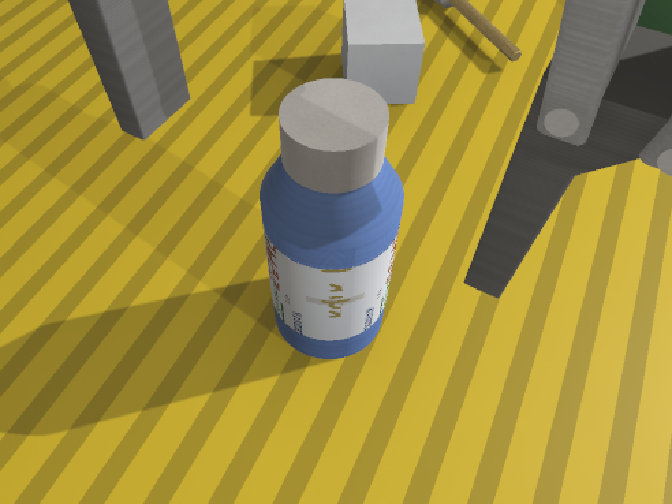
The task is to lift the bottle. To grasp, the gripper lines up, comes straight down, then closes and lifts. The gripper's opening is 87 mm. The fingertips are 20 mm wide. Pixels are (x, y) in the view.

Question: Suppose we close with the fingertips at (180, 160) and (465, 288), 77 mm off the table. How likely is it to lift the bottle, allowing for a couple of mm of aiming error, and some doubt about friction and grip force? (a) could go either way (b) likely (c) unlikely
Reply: c
